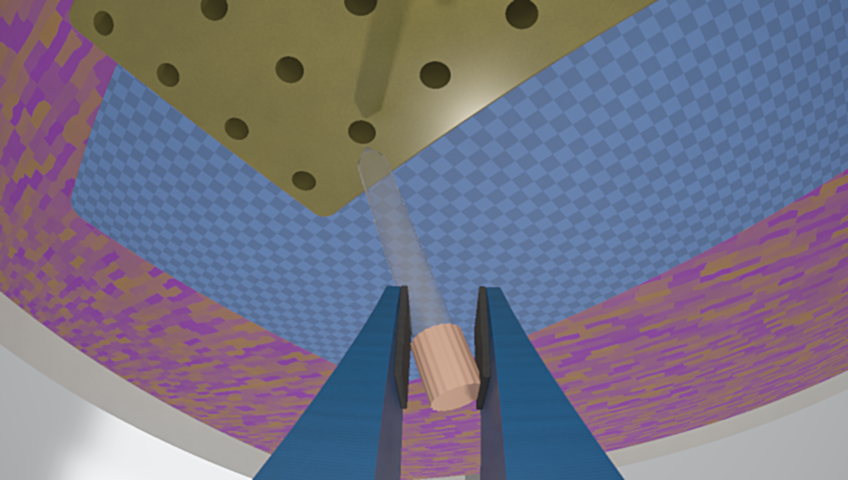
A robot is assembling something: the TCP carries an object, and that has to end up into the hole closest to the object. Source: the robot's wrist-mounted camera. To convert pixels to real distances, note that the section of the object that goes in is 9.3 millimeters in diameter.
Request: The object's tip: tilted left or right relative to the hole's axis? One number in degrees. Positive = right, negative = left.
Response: -18
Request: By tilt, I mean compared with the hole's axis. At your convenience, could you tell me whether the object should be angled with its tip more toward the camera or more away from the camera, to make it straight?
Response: Toward
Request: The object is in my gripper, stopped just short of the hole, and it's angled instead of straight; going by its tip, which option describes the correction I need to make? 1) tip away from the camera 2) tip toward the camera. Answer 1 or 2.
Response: 2
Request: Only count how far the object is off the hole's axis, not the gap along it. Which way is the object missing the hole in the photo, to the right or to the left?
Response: It's missing it to the right.
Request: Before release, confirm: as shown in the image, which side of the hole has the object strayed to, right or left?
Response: Right
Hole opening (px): (361, 132)
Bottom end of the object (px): (367, 150)
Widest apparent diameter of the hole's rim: 28 px
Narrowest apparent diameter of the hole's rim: 23 px
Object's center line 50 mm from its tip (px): (407, 261)
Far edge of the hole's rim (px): (359, 143)
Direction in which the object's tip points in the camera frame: [-0.30, -0.70, 0.65]
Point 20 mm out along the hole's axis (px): (352, 167)
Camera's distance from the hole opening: 15.3 cm
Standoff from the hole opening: 10 mm
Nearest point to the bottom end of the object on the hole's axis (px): (357, 149)
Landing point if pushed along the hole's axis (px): (371, 132)
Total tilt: 19°
